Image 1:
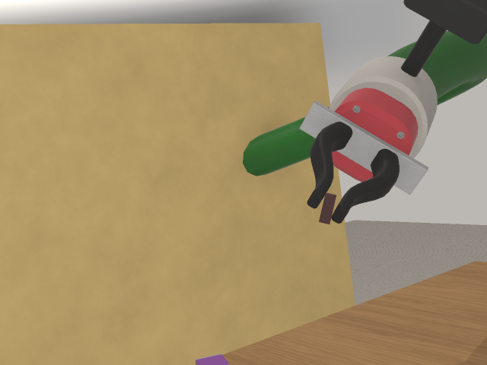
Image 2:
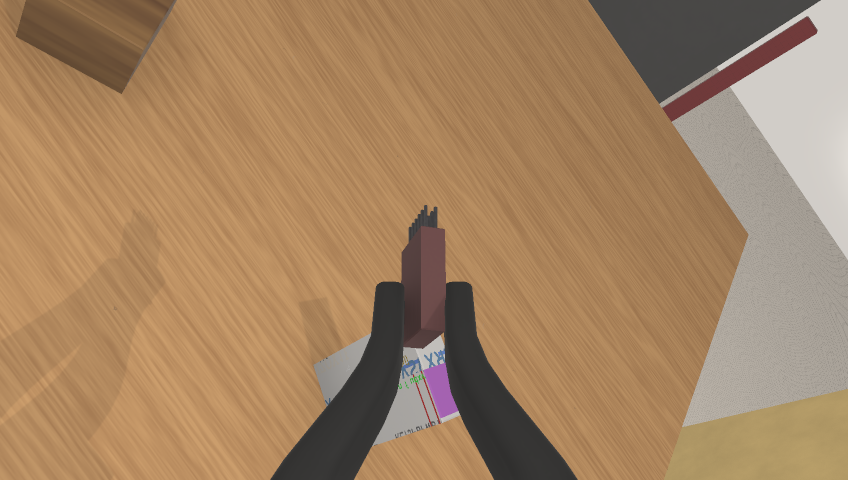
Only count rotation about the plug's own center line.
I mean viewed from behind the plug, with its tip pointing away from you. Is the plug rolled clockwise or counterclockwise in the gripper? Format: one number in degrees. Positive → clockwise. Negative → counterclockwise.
18
